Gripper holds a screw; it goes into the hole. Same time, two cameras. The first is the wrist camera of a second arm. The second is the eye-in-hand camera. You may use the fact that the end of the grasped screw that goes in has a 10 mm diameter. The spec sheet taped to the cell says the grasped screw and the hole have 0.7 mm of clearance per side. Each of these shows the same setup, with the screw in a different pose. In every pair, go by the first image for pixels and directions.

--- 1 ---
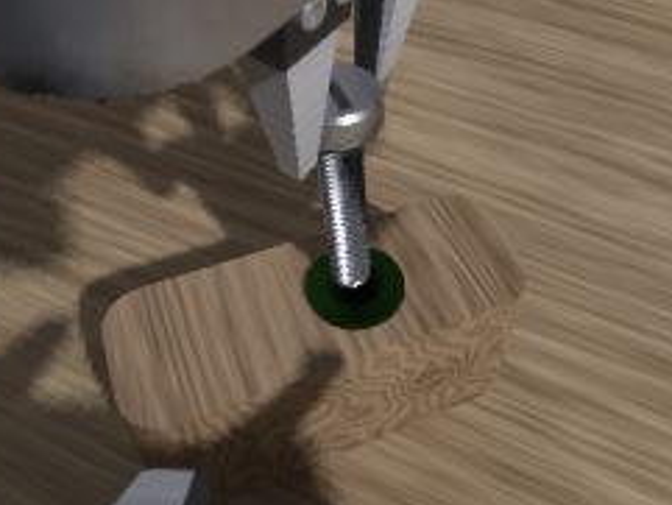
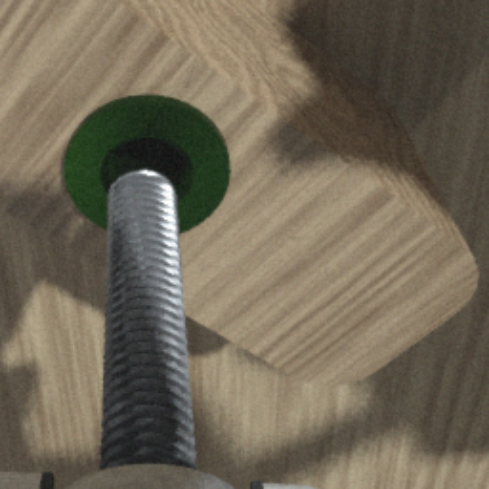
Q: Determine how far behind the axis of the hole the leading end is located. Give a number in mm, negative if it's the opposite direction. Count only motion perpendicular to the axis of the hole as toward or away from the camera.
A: 2

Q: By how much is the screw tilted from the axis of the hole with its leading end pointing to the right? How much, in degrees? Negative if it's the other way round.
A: 3.5

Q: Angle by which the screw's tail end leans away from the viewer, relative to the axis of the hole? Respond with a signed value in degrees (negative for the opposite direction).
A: 0.6
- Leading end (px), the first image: (350, 271)
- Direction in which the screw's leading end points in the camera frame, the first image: [0.00, 0.70, 0.71]
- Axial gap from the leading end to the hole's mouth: 3 mm

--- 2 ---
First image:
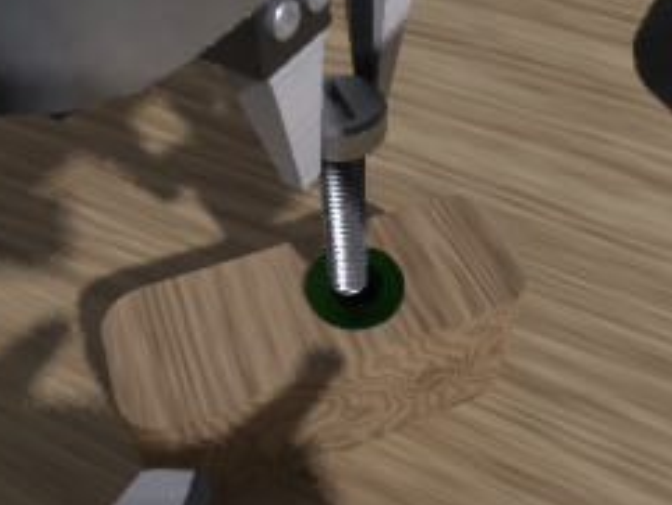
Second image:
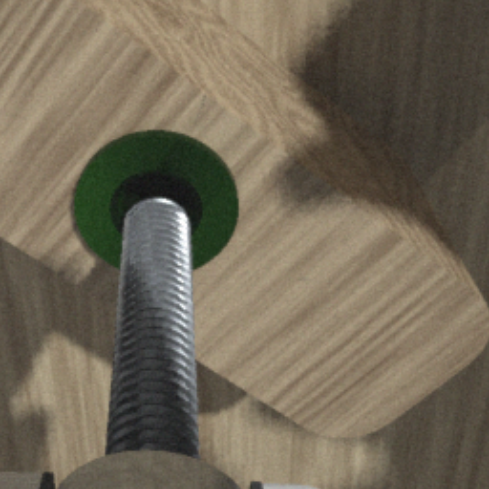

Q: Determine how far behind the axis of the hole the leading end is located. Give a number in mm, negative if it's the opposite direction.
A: 1

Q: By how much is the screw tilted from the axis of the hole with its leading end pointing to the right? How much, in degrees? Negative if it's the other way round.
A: 2.0

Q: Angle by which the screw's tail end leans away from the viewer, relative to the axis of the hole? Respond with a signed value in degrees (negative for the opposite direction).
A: 0.7
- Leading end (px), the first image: (347, 279)
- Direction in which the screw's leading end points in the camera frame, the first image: [-0.03, 0.71, 0.71]
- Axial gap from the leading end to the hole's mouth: 0 mm

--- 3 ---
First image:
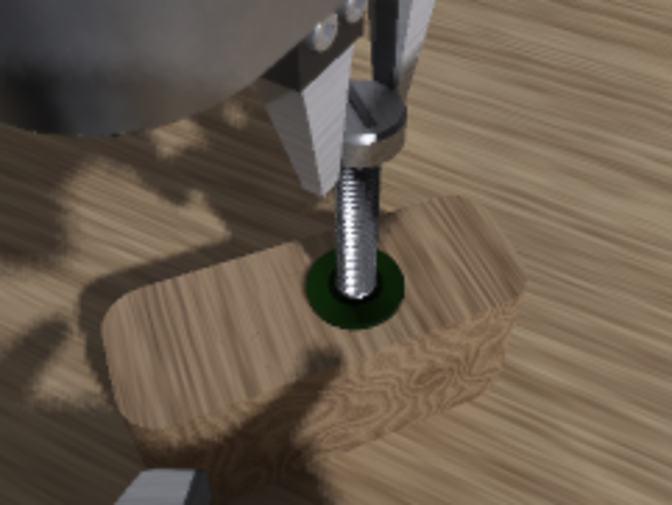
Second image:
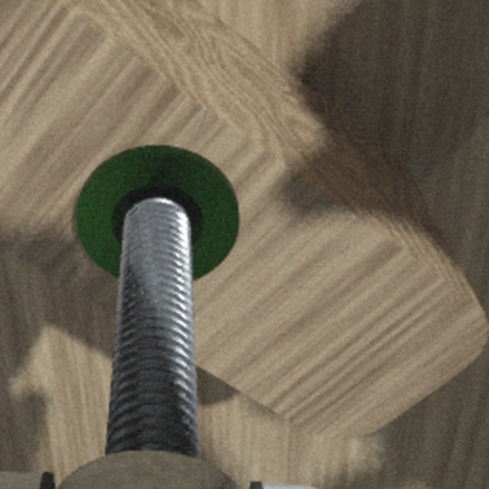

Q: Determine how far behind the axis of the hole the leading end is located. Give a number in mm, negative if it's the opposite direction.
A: 0

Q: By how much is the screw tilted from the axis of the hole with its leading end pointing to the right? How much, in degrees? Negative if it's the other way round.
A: 0.0

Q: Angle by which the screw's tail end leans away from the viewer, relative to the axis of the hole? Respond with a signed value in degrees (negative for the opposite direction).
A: 0.0
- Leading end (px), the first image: (355, 282)
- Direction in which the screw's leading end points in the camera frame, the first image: [-0.06, 0.70, 0.71]
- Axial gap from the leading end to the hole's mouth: 0 mm

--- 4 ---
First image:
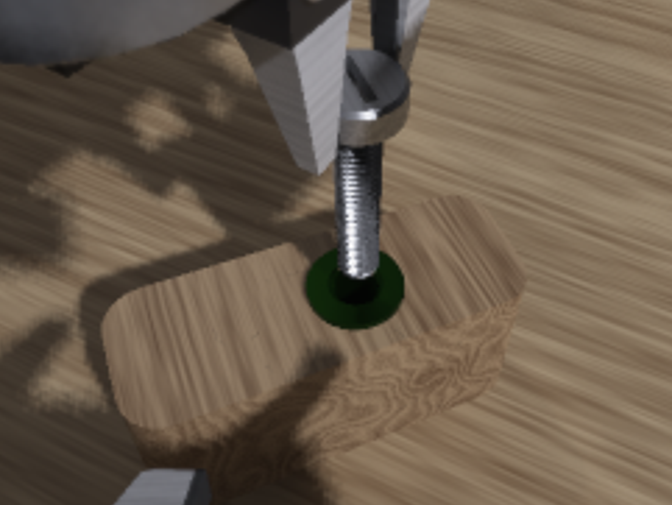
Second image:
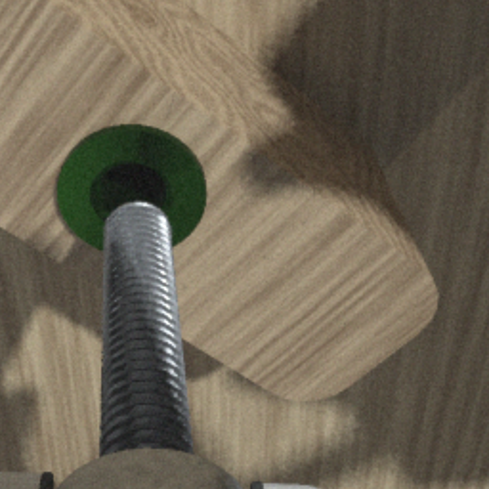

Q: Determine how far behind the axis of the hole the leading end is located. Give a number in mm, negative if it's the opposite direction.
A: -2

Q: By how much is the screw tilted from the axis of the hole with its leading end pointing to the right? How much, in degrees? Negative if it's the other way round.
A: 0.8

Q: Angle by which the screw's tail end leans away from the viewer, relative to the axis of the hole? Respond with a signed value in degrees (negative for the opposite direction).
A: -3.3
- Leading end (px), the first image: (358, 261)
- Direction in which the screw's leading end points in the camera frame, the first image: [-0.05, 0.66, 0.75]
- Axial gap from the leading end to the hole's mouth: 11 mm

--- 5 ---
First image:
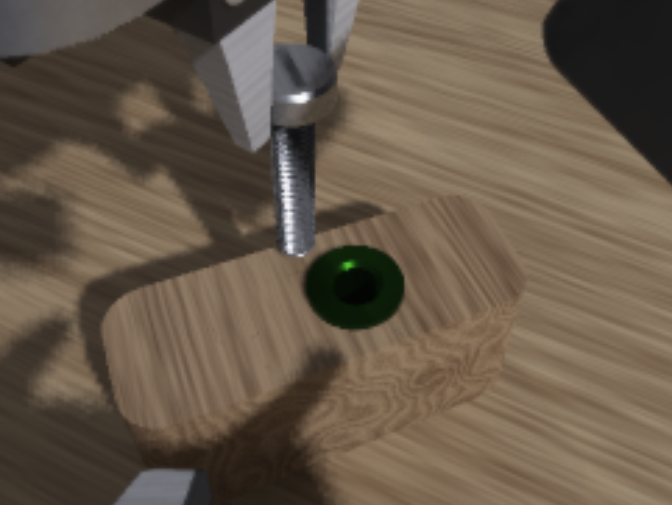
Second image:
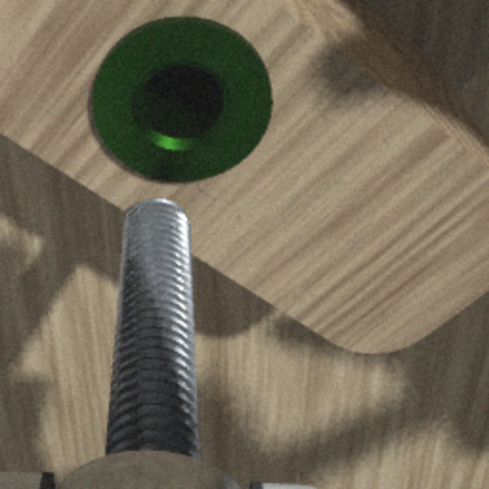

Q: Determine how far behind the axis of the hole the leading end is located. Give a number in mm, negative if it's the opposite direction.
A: 13

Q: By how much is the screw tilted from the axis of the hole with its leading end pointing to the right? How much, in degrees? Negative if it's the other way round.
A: -1.6

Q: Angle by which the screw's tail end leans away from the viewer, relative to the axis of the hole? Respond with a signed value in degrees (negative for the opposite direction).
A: -1.2
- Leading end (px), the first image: (296, 242)
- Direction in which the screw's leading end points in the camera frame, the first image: [-0.09, 0.68, 0.72]
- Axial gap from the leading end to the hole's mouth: 0 mm
